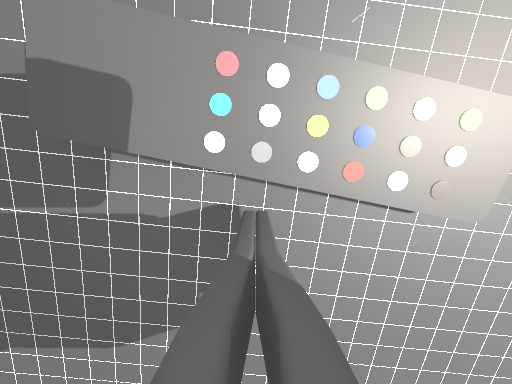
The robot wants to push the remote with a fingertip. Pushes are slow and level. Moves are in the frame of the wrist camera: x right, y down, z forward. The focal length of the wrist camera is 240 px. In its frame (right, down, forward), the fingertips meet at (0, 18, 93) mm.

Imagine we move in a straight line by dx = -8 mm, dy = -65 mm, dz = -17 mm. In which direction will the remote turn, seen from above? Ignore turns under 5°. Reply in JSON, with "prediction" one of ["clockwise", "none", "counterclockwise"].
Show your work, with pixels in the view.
The push goes from (255, 238) to (231, 43).
In the view, it goes mostly up.
The center of mass is at (279, 119).
The push's line passes left of the center of mass.
Pushing up, left of the center of mass, turns it clockwise.
Answer: {"prediction": "clockwise"}

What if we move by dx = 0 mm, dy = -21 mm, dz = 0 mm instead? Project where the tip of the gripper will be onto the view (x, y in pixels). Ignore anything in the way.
(255, 184)

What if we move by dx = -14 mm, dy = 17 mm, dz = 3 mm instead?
(220, 278)

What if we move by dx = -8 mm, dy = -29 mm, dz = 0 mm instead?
(234, 162)

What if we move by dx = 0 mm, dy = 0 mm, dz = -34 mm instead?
(255, 264)
